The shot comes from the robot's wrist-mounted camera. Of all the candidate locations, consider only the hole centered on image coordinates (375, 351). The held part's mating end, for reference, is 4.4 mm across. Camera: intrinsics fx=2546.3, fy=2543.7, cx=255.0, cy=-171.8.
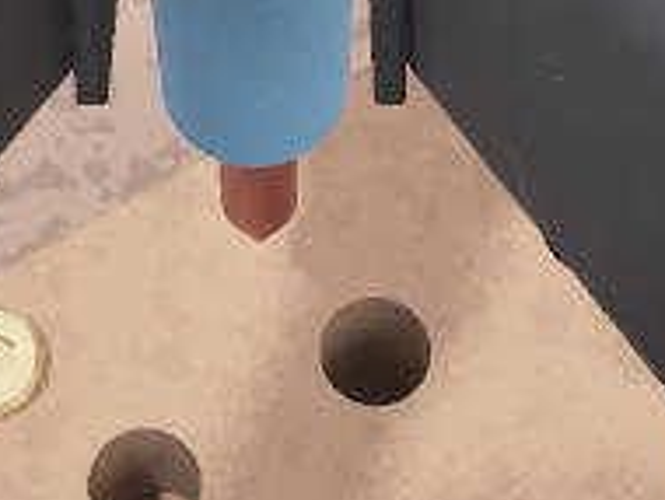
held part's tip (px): x=260, y=237
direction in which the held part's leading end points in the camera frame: [0.01, 0.48, 0.88]
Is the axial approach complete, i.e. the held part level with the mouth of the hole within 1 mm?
no
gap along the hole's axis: 8.2 mm
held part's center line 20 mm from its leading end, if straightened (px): x=256, y=107
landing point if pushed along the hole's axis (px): x=262, y=282
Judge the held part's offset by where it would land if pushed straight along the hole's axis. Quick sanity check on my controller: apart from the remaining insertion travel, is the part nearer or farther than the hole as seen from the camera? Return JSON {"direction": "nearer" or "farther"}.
{"direction": "farther"}
